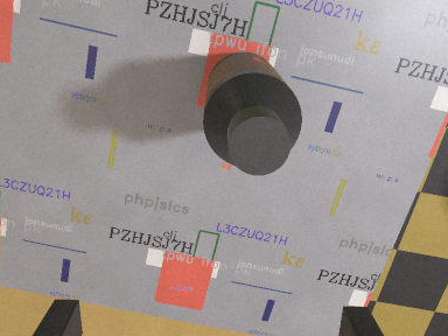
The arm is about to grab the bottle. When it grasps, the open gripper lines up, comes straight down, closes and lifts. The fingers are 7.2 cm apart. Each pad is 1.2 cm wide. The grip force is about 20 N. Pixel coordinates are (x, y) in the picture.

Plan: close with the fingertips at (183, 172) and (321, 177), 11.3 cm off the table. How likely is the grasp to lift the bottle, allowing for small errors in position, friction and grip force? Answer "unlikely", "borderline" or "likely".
unlikely
